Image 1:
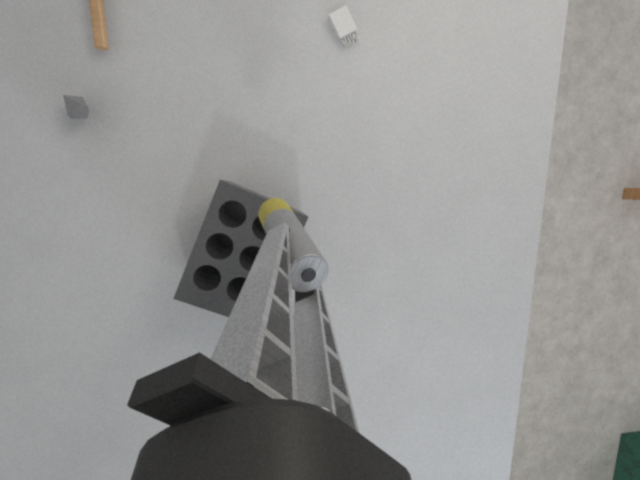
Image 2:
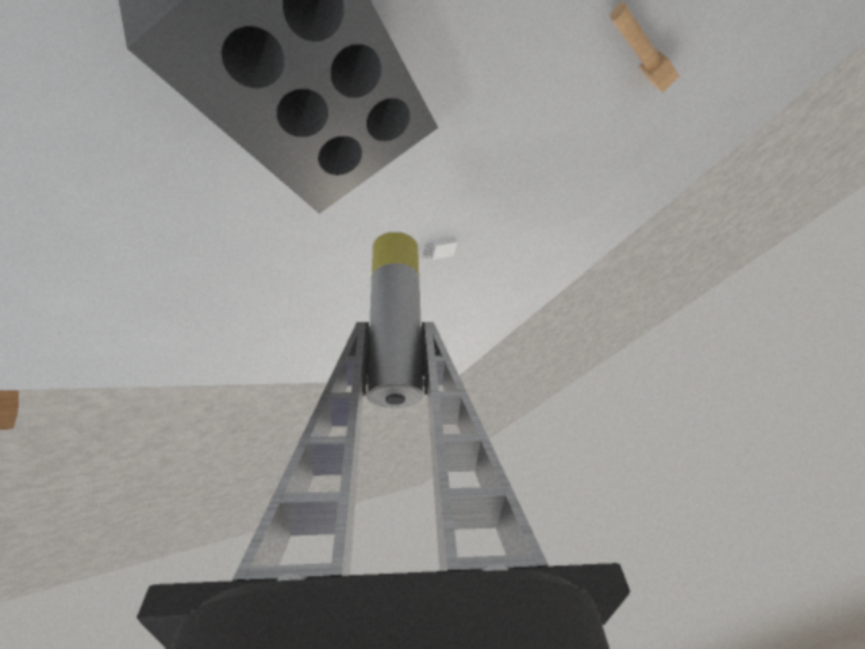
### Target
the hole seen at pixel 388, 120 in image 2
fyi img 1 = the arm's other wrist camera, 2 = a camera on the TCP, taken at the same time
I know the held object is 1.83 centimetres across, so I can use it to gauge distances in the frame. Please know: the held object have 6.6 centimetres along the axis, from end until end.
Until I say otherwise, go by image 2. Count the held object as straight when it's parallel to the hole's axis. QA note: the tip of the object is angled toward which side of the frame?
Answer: Right

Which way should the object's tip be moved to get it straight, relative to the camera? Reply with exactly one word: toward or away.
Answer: toward

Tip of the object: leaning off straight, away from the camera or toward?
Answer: Away

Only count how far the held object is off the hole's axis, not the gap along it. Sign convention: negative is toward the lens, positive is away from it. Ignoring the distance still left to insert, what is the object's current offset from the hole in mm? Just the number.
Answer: 18

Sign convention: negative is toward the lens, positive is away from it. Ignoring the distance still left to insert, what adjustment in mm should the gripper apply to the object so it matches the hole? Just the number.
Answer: -18

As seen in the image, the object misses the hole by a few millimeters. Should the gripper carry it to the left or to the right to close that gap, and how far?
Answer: To the right, 22 mm

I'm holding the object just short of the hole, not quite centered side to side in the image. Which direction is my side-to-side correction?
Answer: Rightward.
